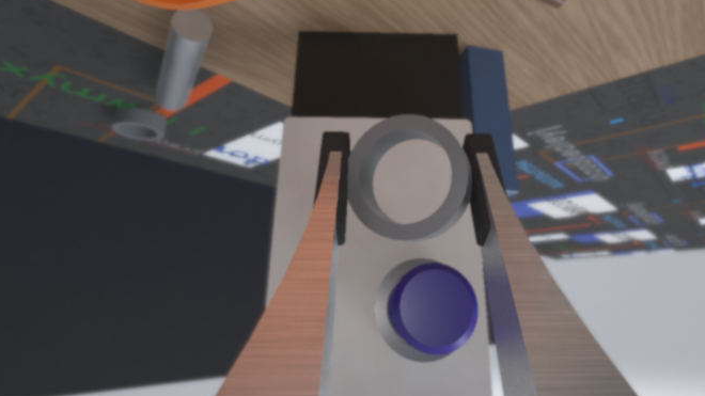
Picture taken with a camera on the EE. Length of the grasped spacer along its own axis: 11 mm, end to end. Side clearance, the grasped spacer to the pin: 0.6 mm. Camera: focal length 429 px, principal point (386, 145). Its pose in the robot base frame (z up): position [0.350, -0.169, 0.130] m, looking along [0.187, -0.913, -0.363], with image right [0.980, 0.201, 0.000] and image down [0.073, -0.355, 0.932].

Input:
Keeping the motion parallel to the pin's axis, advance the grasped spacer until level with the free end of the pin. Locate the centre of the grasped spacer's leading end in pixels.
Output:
(412, 187)
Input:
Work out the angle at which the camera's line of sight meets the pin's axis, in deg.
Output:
8°
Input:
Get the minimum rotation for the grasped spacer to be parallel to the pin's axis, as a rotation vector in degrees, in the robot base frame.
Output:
[-7, -1, -19]
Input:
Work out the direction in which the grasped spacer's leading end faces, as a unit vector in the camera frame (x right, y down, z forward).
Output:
[0.30, 0.22, 0.93]
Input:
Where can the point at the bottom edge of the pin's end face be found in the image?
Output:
(437, 346)
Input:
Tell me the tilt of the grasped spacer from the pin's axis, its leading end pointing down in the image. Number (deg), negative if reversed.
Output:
-7
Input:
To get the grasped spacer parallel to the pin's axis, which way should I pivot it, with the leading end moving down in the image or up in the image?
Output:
down
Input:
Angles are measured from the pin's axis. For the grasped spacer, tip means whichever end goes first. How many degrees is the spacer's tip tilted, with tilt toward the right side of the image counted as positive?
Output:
19°
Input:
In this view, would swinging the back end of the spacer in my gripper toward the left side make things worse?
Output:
Yes
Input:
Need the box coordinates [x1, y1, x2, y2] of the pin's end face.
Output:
[400, 269, 472, 346]
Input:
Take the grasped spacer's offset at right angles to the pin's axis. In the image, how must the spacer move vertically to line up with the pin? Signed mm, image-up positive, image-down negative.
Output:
-32.6 mm
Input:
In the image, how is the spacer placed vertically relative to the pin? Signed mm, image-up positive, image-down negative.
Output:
+32.6 mm
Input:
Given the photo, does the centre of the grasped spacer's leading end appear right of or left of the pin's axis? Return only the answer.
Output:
left
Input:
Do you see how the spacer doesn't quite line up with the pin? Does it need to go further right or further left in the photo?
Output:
It needs to go further right.
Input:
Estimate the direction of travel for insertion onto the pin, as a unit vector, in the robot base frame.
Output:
[0.17, -0.99, 0.00]
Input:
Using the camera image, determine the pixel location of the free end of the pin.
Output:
(436, 307)
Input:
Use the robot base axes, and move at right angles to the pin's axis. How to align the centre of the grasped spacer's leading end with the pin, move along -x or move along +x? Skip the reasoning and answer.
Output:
+x
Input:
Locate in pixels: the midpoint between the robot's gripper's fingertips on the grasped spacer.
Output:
(406, 142)
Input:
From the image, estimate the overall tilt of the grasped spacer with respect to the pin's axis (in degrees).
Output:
21°
